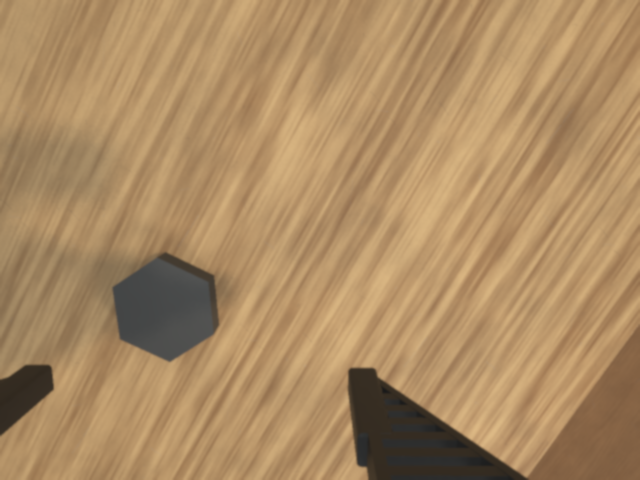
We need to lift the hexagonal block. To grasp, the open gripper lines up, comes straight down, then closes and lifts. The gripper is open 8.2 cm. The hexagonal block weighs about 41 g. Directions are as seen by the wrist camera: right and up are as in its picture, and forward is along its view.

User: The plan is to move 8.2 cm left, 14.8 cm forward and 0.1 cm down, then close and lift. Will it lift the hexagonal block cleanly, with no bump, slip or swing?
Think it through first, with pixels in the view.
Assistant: Open fingertips: (66, 303) and (199, 305)
Their height above the table: 1.2 cm
Way in: a finger hits the hexagonal block at (199, 301).
Answer: No

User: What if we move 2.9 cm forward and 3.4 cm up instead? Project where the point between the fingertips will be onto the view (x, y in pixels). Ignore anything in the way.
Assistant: (223, 253)

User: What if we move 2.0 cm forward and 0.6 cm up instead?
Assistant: (217, 341)

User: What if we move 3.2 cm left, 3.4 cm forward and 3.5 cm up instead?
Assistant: (136, 251)

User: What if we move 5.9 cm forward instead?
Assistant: (239, 334)

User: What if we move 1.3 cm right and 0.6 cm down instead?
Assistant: (246, 399)

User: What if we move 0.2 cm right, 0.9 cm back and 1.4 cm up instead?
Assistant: (198, 337)

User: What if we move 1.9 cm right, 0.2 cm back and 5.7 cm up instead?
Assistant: (270, 175)

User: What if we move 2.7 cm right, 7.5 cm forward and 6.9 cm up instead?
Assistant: (305, 172)
